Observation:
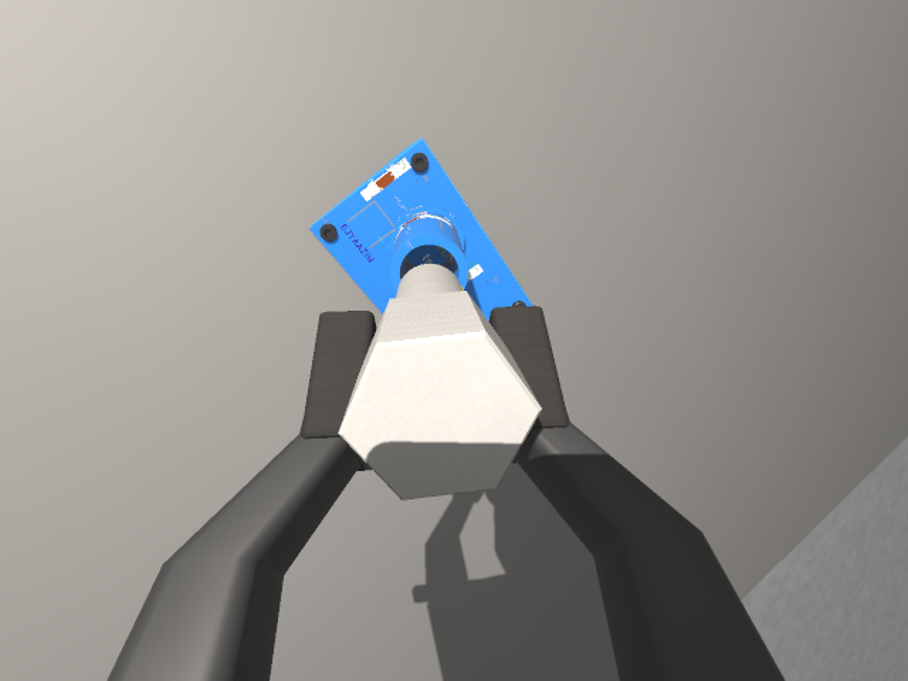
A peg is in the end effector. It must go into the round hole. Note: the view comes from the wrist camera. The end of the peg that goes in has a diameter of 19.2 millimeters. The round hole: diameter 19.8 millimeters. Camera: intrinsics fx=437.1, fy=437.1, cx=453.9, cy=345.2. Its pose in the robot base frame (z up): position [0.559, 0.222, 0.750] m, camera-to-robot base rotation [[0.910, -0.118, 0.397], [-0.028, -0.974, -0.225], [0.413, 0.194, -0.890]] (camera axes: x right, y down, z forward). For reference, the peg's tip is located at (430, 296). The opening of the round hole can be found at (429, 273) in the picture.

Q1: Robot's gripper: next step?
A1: Swing the peg's tail end 8.8° farther from the camera, pivoting on its tip. Then push it straight in.

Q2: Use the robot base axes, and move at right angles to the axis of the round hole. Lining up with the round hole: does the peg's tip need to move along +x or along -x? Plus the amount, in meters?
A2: +x, 0.0002 m

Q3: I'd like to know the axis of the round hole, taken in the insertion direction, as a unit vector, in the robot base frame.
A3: [0.34, 0.26, -0.90]

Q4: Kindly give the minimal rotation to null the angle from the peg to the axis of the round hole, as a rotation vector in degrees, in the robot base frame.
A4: [8, 0, 3]

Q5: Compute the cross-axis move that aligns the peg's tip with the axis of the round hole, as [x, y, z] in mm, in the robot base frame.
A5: [0.2, 0.2, 0.1]
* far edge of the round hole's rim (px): (431, 301)
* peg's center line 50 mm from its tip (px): (435, 355)
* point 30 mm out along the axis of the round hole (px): (431, 309)
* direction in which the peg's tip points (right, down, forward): [-0.07, -0.32, 0.94]
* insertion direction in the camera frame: [-0.07, -0.47, 0.88]
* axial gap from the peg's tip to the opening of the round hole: 0.0200 m
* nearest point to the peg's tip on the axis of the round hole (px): (430, 295)
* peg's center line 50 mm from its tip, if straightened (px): (435, 392)
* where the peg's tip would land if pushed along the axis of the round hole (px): (428, 274)
